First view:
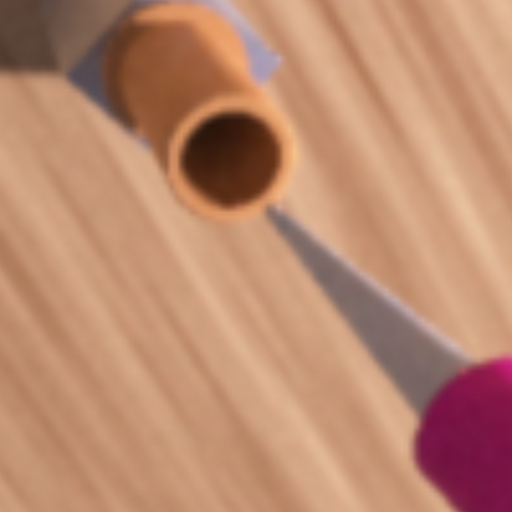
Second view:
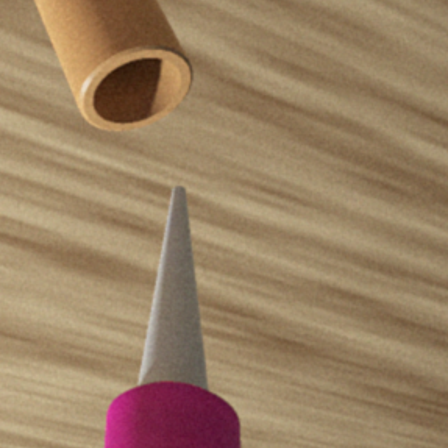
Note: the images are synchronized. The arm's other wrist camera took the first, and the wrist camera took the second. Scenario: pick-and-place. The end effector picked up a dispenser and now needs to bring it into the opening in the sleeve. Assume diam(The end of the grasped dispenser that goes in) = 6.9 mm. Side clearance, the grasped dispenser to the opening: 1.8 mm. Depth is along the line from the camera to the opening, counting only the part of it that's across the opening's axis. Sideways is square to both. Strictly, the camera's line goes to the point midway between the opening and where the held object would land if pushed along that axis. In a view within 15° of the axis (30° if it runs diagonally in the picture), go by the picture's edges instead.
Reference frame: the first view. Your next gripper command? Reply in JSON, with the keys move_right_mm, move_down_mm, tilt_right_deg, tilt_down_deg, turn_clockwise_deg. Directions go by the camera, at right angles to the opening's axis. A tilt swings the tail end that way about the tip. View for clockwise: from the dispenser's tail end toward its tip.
{"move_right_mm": -0.3, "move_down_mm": 0.5, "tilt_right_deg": -16, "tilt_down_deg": -11, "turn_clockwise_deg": 0}
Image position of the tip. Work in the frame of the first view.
[270, 209]
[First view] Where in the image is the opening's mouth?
[230, 159]
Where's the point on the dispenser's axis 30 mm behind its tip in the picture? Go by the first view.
[454, 397]
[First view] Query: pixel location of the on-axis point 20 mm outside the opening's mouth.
[275, 229]
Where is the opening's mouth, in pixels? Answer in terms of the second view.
[136, 91]
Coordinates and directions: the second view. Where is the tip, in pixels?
[179, 190]
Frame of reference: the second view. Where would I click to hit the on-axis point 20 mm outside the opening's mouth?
[191, 208]
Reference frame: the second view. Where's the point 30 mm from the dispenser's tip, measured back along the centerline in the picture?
[172, 395]
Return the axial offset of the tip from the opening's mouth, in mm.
16.5 mm
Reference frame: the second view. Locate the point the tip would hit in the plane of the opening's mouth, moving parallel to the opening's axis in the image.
[135, 95]
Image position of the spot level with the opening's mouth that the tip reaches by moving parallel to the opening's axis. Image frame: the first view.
[234, 154]
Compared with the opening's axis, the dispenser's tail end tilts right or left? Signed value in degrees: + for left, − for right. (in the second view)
16.0
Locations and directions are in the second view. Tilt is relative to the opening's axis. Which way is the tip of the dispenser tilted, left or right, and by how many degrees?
Right, 16.0 degrees
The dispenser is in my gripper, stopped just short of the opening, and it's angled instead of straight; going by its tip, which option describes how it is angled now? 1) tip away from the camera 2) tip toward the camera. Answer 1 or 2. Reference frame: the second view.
1
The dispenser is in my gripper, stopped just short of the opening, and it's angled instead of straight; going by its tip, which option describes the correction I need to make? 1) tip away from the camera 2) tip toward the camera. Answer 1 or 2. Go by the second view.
2
